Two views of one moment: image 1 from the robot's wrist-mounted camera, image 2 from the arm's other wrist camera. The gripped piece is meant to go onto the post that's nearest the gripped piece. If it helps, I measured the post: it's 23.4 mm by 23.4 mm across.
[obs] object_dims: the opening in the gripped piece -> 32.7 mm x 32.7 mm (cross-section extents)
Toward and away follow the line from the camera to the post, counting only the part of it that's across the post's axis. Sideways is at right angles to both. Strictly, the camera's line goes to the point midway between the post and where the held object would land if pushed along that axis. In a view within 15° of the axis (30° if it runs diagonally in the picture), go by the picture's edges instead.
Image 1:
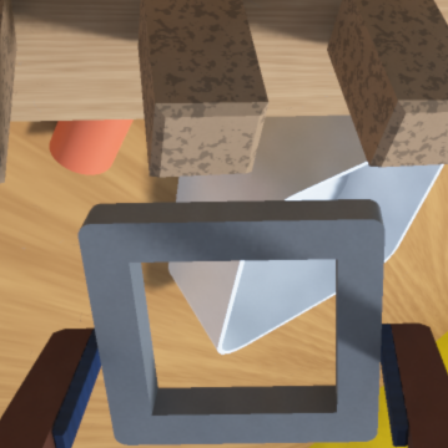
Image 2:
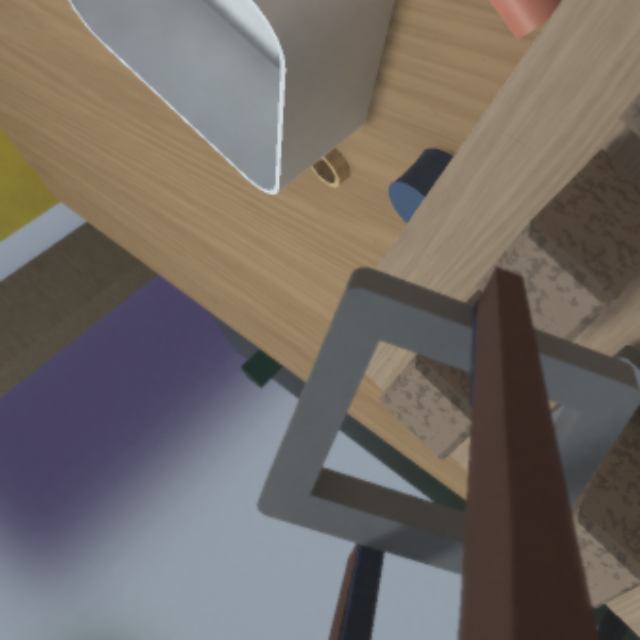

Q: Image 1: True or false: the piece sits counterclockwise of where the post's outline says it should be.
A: True.
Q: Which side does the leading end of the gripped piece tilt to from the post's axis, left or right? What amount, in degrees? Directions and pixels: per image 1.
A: Right, 11°
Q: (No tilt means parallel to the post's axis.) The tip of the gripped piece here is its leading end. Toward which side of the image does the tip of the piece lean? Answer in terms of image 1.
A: Right
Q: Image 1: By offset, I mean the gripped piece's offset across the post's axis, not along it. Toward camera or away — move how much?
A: 1 mm away from the camera.
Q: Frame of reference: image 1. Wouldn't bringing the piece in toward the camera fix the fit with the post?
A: No
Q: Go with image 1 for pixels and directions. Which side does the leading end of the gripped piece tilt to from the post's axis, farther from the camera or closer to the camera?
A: Farther
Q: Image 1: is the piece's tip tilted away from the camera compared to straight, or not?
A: yes
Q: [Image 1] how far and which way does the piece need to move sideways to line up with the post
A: 1 mm left
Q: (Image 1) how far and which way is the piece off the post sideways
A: 1 mm right
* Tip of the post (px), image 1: (208, 147)
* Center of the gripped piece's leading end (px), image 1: (242, 316)
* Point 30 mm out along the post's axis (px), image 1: (228, 270)
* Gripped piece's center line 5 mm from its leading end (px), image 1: (239, 336)
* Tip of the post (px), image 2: (538, 296)
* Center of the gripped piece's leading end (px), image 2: (444, 426)
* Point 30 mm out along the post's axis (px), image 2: (469, 382)
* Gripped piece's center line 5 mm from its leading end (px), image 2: (442, 448)
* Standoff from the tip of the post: 40 mm
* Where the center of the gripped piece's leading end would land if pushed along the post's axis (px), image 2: (541, 302)
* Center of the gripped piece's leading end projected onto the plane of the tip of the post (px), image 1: (212, 143)
